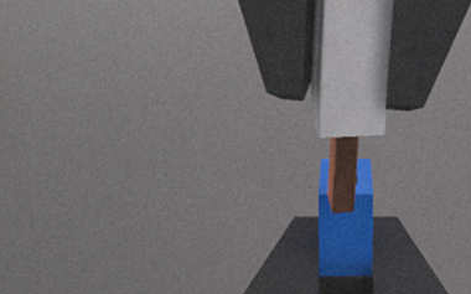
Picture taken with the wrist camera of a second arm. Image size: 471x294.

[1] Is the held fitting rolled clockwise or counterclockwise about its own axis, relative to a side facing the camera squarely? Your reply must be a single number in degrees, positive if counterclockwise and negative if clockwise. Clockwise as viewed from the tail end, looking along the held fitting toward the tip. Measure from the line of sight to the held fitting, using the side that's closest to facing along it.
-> +12
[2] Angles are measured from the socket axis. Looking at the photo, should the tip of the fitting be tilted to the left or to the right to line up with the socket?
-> To the right.
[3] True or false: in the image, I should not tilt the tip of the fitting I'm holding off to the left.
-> True
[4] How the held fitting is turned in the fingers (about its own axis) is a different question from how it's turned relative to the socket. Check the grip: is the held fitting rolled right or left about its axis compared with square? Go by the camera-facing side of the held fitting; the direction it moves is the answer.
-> right
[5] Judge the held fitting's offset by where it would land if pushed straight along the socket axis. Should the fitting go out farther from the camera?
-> Yes
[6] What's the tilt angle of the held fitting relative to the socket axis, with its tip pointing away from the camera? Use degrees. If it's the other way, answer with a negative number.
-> -1
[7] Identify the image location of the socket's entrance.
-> (345, 175)
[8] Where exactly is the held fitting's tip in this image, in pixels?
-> (340, 203)
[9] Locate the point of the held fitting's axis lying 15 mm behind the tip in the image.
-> (347, 89)
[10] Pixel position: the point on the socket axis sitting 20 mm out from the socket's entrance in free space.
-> (345, 37)
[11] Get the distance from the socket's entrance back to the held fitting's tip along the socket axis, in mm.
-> 1.5 mm
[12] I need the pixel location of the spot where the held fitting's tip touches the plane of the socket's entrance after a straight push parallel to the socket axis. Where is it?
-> (340, 213)
